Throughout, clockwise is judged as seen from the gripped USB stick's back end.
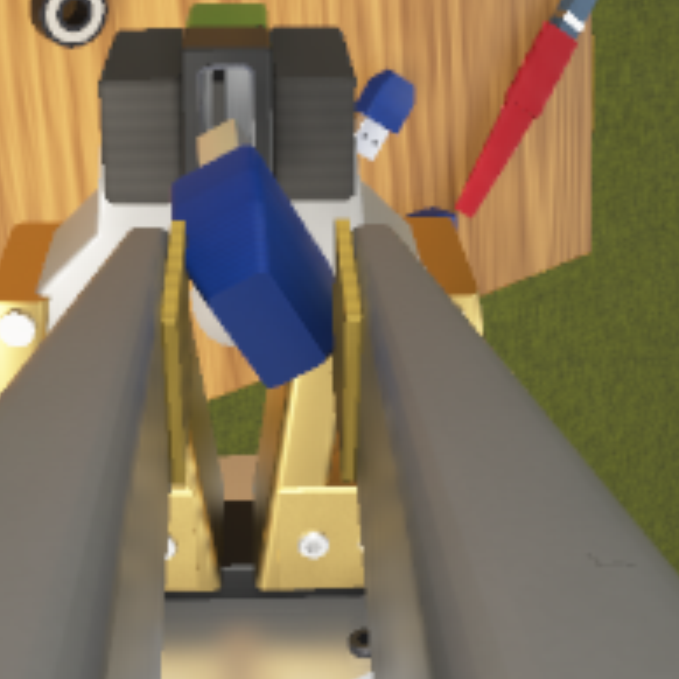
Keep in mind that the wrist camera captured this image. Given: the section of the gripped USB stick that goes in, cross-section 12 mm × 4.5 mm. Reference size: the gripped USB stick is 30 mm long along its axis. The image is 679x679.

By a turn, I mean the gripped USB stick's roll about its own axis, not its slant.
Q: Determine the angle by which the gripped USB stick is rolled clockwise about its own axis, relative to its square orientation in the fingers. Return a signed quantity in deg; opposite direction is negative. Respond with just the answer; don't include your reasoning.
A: -28.8
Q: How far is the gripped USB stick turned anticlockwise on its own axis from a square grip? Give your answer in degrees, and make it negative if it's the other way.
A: 28.8
